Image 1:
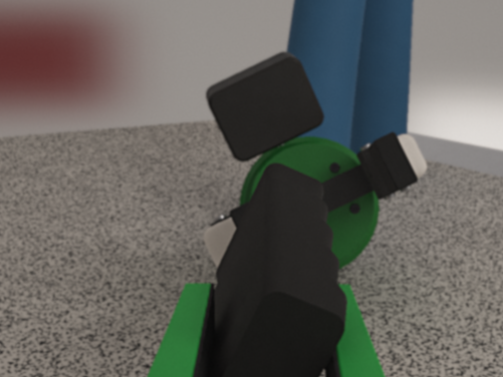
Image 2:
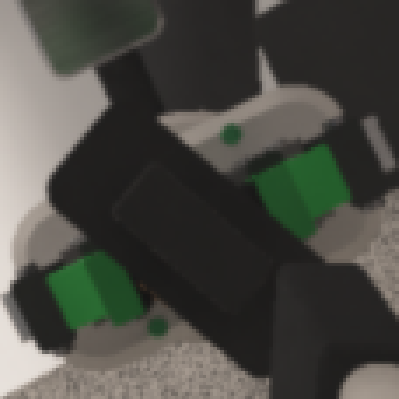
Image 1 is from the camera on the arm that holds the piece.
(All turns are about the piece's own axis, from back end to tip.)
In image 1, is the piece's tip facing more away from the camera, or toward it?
away

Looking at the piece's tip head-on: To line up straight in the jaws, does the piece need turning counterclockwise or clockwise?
clockwise

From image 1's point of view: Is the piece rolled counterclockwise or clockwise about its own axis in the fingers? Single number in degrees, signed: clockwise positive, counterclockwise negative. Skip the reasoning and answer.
24.1
